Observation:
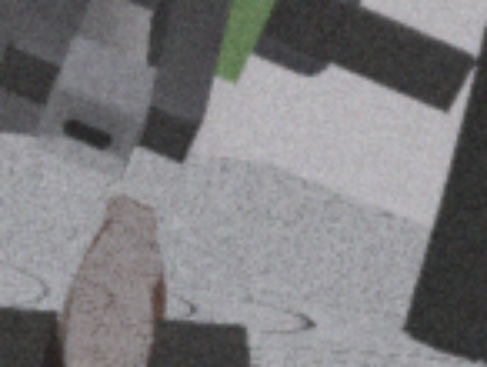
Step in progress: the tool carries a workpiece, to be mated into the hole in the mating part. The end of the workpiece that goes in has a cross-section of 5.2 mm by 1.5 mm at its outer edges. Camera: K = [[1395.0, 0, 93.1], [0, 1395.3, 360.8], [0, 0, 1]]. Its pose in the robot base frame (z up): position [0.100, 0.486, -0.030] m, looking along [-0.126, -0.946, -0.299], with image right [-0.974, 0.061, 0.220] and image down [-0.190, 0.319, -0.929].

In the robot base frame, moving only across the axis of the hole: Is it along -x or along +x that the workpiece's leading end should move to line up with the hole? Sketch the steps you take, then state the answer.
Move right ≈ -6.7 mm, along [-0.99, 0.11, -0.02]
Move to the far side ≈ 2.4 mm, along [0.00, -0.19, -0.98]
x: -6.7 × -0.99 + 2.4 × 0.0 = 6.6 mm
Final answer: +x
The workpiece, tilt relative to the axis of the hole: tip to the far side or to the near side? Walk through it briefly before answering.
If it were straight, the workpiece would be seen about 22° from end-on
It's seen about 23° from end-on
Its rear end leans 23 - 22 = 1° to the far side, so its tip points to the near side
Final answer: Near side
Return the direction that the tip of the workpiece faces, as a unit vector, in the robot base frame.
[-0.11, -0.97, 0.21]
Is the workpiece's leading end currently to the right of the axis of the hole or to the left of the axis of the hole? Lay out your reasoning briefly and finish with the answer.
Tip at (133, 206), hole at (87, 134)
Gap along the axis ≈ 24.2 mm
Pushed straight in, it lands at (148, 129)
Its miss has a component of 57.9 px right
Scale that way ≈ 8.66 px/mm
Offset = 57.9 / 8.66 = 6.7 mm
Final answer: Right
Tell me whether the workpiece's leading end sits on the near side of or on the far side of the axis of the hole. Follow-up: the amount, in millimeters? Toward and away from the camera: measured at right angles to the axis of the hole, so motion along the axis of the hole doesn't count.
2.4 mm to the near side
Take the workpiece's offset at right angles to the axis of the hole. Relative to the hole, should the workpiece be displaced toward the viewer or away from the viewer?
Away from the viewer
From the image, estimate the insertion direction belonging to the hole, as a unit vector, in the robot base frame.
[-0.12, -0.98, 0.19]
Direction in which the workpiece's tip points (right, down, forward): [0.10, -0.49, 0.87]
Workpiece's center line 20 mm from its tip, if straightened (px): (117, 290)
